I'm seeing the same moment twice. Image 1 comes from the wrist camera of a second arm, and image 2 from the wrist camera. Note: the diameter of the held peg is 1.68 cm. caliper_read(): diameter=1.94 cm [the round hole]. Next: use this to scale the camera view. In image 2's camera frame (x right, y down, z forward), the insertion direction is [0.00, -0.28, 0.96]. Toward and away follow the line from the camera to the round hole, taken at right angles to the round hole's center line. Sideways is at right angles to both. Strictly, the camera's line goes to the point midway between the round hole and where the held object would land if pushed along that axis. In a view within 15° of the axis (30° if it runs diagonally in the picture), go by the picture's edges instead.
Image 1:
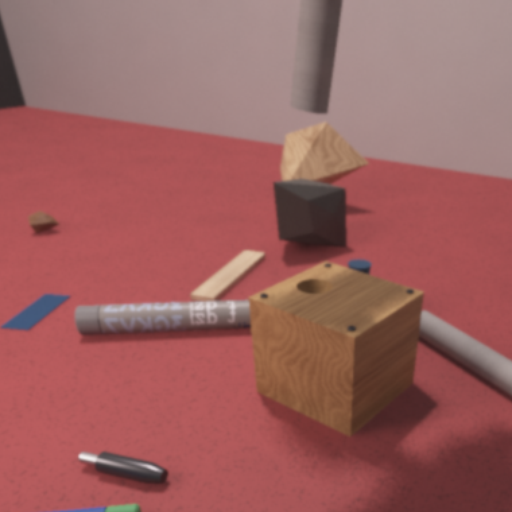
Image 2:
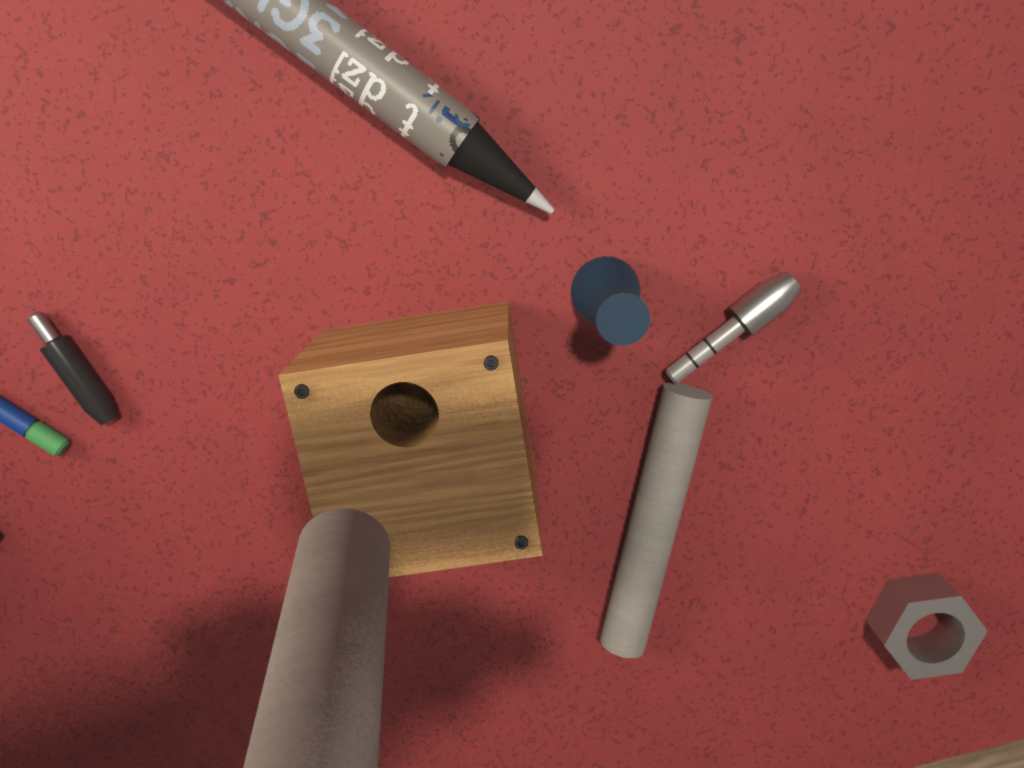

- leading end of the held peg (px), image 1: (308, 109)
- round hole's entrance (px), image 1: (314, 286)
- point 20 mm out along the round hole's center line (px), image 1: (314, 249)
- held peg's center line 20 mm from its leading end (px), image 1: (315, 57)
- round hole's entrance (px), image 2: (404, 415)
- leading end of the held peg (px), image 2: (344, 548)
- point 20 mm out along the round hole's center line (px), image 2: (394, 439)
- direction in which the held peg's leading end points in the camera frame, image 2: [-0.10, -0.37, 0.92]
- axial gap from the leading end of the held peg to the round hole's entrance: 84 mm
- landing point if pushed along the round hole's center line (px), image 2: (401, 408)
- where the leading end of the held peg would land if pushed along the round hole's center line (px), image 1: (311, 285)

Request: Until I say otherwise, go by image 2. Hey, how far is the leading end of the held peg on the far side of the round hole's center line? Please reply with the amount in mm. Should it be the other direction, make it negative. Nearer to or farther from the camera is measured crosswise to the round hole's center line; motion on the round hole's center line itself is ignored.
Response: -1

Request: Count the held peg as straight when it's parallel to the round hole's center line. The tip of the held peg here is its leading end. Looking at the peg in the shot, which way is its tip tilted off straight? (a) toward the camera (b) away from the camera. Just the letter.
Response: a

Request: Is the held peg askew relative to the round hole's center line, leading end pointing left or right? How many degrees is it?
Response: 7.7° left

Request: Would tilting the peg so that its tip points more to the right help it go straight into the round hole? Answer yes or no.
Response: yes

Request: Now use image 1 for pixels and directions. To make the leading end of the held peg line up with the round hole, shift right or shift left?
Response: right

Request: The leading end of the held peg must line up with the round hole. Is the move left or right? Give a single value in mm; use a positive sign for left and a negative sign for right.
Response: -2
